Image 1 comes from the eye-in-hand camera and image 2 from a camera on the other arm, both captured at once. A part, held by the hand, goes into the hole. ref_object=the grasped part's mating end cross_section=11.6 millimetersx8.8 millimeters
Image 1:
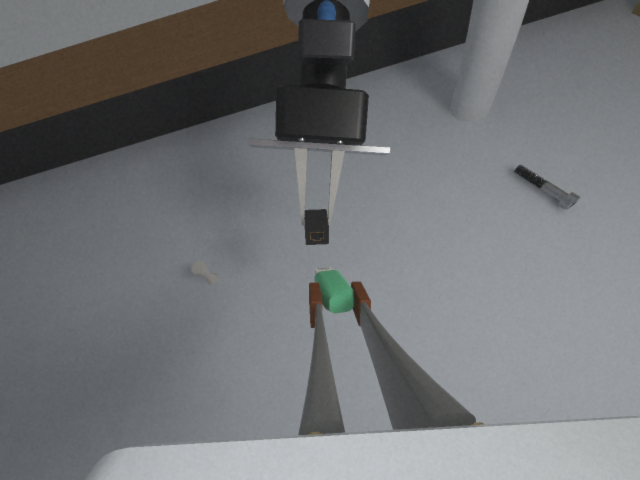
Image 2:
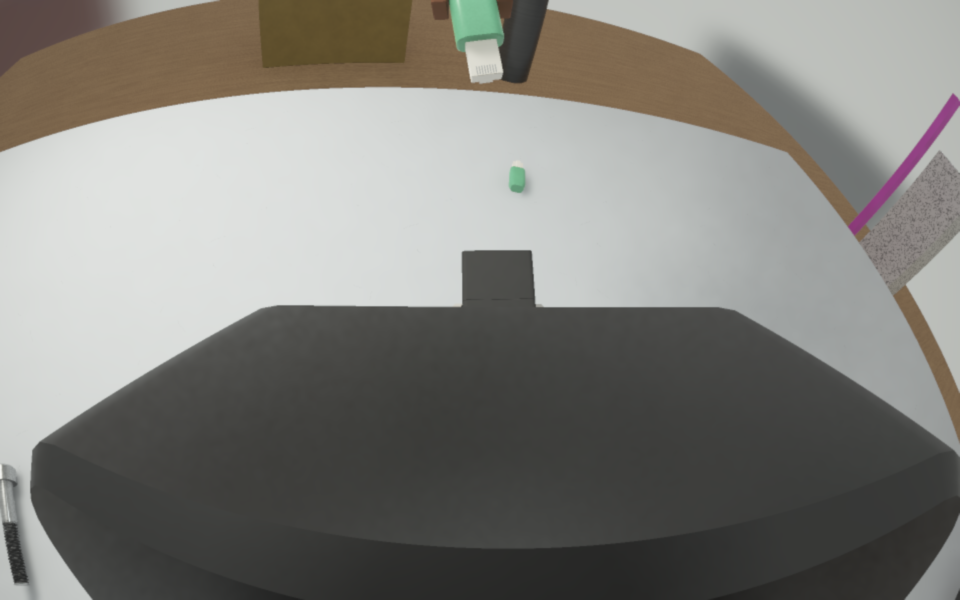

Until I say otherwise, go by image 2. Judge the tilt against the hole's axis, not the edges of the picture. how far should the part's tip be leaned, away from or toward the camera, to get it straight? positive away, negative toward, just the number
-25°
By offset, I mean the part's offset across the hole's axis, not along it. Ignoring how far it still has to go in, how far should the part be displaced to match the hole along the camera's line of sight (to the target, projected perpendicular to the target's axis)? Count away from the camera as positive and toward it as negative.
+19.4 mm
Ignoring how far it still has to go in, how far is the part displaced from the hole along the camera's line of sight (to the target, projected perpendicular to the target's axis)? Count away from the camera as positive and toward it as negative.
-19.4 mm
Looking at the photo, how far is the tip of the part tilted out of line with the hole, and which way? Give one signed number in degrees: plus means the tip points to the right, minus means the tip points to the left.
7°
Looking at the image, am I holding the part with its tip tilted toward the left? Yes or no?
No
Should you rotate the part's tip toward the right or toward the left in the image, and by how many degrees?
Toward the left, 7°
